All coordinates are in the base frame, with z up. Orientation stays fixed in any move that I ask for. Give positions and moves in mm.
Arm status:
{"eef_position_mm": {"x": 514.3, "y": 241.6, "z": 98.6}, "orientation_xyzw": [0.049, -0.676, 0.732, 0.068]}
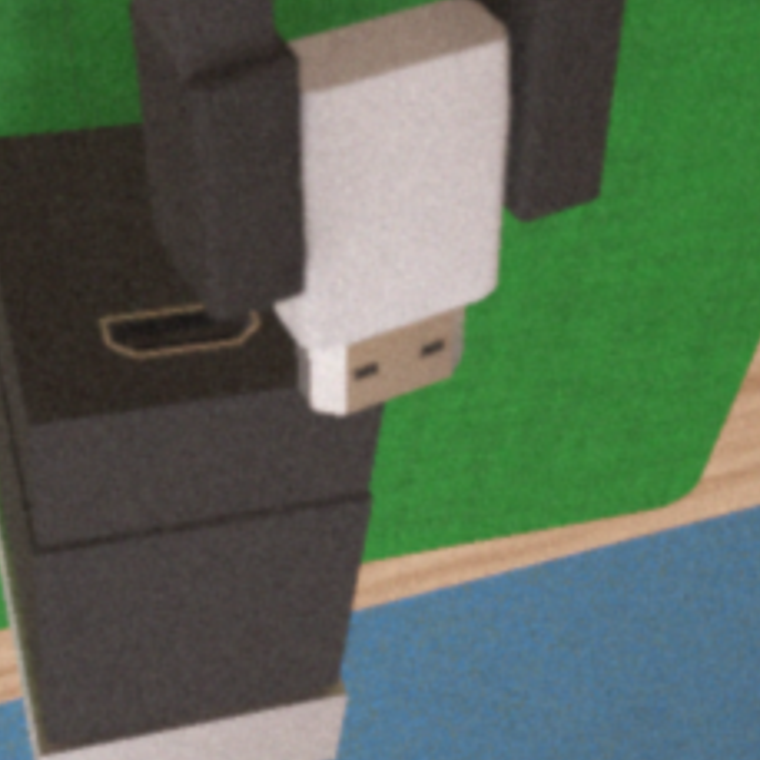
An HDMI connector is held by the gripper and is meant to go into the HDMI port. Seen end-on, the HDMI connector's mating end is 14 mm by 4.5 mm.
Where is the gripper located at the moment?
{"x": 514.3, "y": 241.6, "z": 98.6}
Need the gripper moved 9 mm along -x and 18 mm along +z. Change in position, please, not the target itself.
{"x": -9.0, "y": 0.0, "z": 18.0}
